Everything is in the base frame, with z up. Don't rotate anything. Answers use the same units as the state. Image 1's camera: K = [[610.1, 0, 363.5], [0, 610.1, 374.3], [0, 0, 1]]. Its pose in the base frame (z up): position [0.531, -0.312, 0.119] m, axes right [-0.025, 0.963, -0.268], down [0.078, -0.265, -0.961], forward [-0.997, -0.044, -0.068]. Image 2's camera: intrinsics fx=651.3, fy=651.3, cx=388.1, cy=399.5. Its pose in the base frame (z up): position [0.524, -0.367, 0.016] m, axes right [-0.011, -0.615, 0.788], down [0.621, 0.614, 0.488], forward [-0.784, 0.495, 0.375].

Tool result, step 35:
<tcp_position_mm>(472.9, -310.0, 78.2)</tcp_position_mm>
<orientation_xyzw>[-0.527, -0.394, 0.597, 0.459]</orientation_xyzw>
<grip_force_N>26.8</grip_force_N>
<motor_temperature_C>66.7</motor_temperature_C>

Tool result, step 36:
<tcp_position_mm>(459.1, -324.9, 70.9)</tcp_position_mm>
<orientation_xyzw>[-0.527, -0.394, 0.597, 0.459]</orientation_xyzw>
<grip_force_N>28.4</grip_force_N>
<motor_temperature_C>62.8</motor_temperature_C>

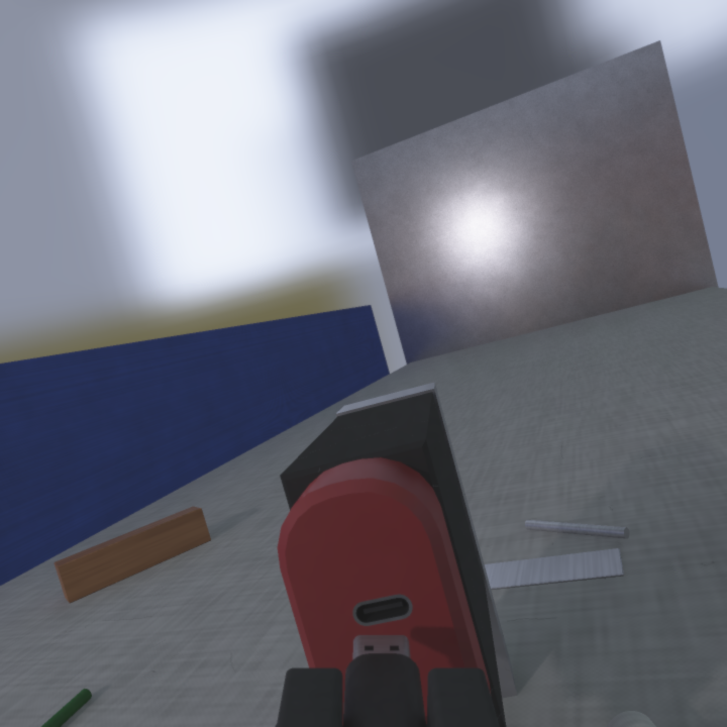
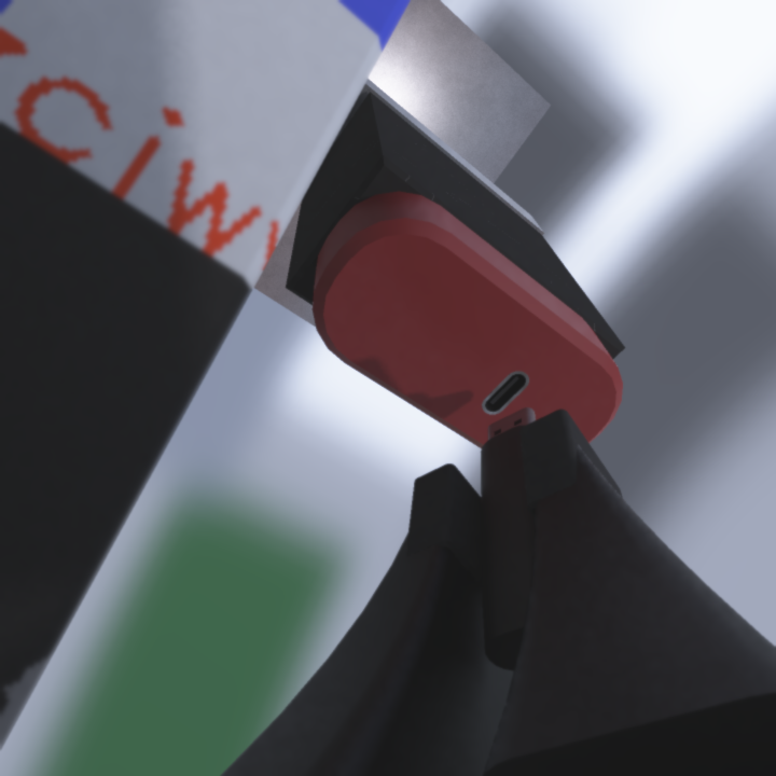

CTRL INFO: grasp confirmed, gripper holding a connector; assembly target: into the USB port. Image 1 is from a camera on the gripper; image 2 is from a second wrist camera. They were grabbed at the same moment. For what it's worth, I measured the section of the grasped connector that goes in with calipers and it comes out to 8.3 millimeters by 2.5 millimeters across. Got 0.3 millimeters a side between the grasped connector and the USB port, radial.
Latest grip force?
28.4 N

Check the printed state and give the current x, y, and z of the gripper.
(459.1, -324.9, 70.9)

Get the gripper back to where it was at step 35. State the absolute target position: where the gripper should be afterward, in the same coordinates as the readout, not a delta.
(472.9, -310.0, 78.2)

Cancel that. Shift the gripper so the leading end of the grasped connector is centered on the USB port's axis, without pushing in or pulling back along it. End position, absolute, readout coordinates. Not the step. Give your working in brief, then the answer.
Now at (459.1, -324.9, 70.9)
Move by (0.0, -0.4, 0.7)
x: 459.1 + 0.0 = 459.1
y: -324.9 - 0.4 = -325.3
z: 70.9 + 0.7 = 71.6
=> (459.1, -325.3, 71.6)
